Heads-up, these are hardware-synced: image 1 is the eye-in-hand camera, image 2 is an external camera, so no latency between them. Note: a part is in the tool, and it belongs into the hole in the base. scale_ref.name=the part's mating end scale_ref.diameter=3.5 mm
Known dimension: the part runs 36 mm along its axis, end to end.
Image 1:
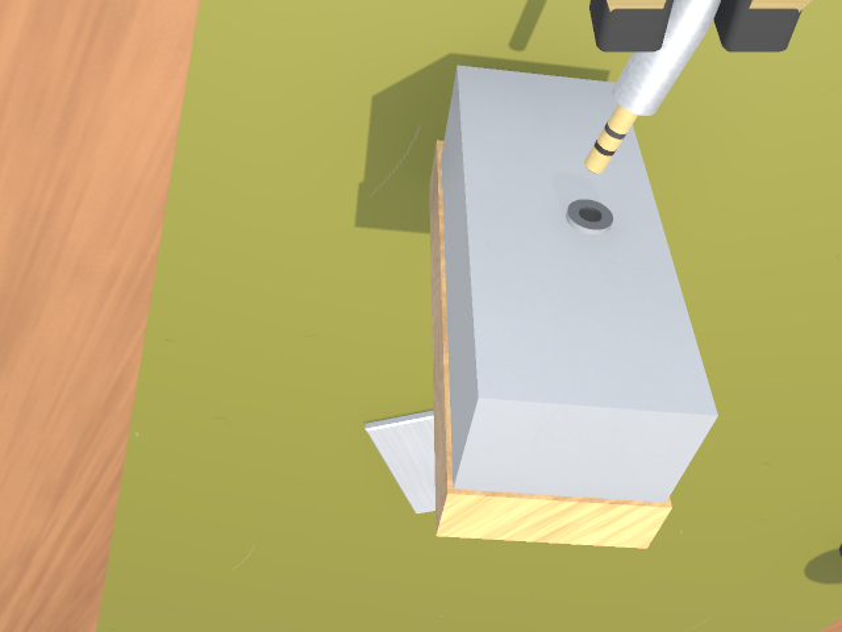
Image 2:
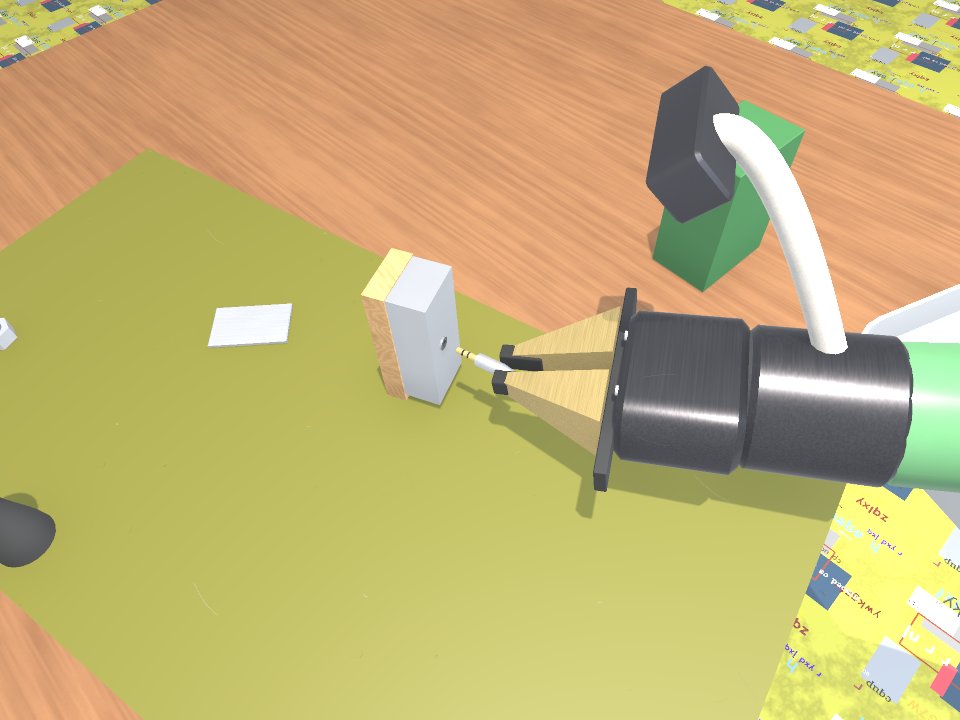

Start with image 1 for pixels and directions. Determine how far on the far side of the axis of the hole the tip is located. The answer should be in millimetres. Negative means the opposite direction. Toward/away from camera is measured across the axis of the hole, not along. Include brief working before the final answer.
Image 1: tip at (592, 167), hole at (590, 214)
Image 2: tip at (456, 349), hole at (444, 343)
Let g be the gap along the axis, d the offset away from image 1's camera, and s the offset to the right in image 1
s ≈ -2.1 mm
In image 1 it looks 7.2 mm out along the axis: 0.8 g + 0.6 d + 0.01 s = 7.2
In image 2 it looks 1.3 mm across the axis (down is positive): 0.8 d + 0.59 s = 1.3
Solving: g = 6.6 mm, d = 3.2 mm
Final answer: 3.2
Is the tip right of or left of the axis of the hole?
left
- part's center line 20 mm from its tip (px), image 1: (654, 67)
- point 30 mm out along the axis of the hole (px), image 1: (645, 51)
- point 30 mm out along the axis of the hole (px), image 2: (495, 358)
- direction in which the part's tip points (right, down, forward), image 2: [-0.84, -0.39, 0.39]
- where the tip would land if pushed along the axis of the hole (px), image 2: (445, 346)
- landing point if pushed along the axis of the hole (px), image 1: (582, 199)
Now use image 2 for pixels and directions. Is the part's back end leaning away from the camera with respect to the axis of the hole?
no
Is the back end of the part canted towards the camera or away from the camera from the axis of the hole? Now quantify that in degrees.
9 degrees towards
